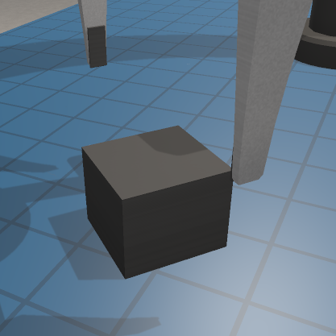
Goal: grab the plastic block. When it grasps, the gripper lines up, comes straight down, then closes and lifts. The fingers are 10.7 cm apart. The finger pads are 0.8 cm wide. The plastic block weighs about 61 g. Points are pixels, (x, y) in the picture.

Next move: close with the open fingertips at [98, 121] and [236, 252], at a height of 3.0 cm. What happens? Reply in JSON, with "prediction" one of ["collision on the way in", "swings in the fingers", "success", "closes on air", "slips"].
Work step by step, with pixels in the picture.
Way in: clear.
The fingers overlap it by 0.6 cm from their tips.
Width at the pads: 4.2 cm
Once gripped, the pads press on it head-on.
Weight: about 61 g
Center of mass: [153, 196], 0.1 cm horizontally from the middle of where it's gripped
The pads can hold that.
Answer: {"prediction": "success"}
